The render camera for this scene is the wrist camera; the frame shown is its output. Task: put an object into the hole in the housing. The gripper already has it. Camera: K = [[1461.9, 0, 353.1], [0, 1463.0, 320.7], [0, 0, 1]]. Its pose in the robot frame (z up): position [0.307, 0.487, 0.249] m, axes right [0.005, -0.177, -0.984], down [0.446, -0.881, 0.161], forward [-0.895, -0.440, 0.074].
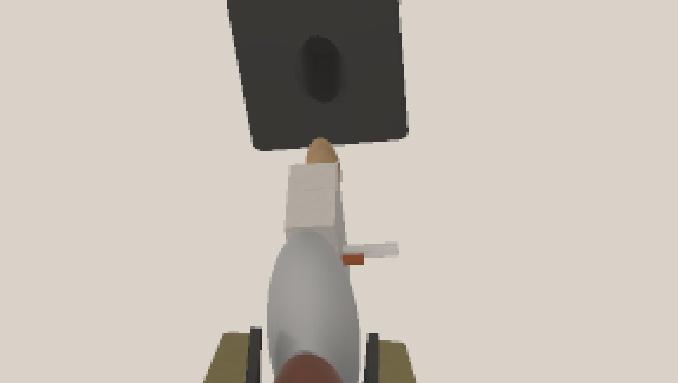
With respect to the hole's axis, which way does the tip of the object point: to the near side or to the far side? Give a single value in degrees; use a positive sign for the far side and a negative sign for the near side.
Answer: 6.1
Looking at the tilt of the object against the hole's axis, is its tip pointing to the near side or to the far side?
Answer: far side
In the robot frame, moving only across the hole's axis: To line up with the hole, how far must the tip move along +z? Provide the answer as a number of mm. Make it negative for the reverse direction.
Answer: -0.8
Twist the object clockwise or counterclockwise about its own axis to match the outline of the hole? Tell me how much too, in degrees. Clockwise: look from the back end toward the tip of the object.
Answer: clockwise, 0.1 degrees
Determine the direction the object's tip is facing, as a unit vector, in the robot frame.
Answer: [-0.96, 0.28, -0.07]
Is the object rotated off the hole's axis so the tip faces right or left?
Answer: right
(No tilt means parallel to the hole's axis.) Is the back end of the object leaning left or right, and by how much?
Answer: Left, 2.6°
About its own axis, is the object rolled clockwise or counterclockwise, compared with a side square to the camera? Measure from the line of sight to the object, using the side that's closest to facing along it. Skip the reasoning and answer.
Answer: counterclockwise
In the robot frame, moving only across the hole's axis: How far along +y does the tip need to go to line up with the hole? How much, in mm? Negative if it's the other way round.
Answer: 4.5
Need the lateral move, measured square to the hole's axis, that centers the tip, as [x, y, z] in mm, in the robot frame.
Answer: [1.9, 4.5, -0.8]
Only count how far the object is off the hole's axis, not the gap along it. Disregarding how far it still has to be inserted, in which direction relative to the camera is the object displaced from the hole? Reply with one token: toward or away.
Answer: away
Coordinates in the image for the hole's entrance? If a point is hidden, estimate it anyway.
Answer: (321, 72)
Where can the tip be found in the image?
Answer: (323, 167)
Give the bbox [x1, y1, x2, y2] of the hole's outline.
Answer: [298, 38, 343, 104]
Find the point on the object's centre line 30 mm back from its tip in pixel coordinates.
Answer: (312, 368)
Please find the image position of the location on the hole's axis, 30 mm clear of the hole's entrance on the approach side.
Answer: (325, 278)
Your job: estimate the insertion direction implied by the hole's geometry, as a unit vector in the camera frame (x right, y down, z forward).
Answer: [-0.03, -0.76, 0.65]
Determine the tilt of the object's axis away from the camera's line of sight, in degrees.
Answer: 37.4 degrees
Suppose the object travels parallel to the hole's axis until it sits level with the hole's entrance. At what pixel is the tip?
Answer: (322, 107)
